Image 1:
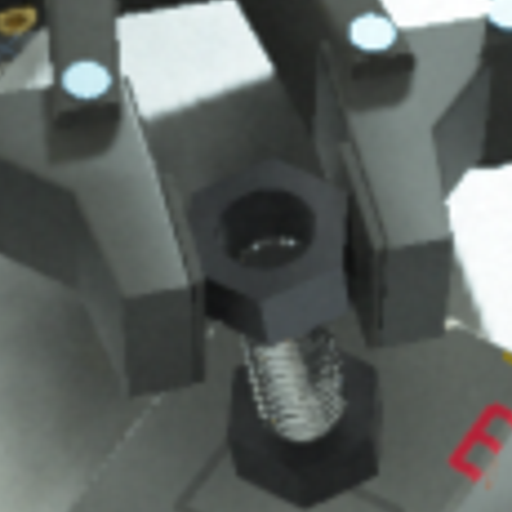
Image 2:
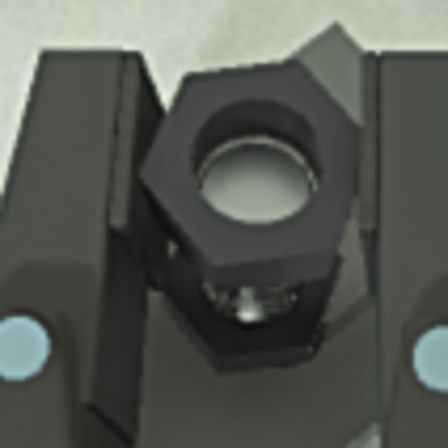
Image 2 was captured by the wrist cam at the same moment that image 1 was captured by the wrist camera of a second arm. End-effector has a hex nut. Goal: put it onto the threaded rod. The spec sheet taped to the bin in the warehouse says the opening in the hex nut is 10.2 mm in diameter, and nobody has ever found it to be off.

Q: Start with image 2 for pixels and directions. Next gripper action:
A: It's lined up and straight, so guide it straight on.
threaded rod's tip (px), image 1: (276, 277)
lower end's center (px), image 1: (276, 276)
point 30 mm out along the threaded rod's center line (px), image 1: (239, 96)
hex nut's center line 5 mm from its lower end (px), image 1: (270, 248)
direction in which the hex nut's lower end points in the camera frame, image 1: [0.00, 0.54, 0.84]
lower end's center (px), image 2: (255, 194)
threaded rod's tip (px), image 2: (255, 195)
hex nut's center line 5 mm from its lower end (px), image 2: (256, 174)
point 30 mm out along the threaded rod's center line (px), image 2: (264, 45)
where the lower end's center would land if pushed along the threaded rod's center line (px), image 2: (255, 195)
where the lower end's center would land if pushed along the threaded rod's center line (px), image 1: (276, 277)
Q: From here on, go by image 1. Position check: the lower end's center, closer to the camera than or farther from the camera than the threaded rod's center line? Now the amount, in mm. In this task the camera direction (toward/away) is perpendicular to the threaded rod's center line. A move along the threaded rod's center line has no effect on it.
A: 0.0 mm
